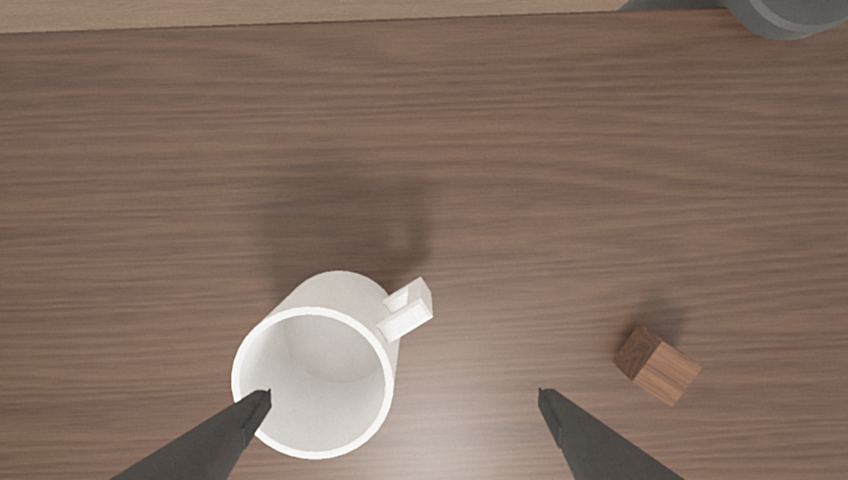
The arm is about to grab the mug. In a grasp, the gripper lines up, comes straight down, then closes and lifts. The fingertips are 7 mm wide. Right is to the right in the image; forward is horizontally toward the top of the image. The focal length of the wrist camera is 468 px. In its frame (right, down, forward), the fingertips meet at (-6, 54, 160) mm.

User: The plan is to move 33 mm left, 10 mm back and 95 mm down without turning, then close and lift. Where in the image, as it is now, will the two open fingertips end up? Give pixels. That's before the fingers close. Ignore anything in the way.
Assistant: (267, 331) and (434, 331)

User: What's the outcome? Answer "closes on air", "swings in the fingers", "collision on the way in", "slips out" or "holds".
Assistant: collision on the way in
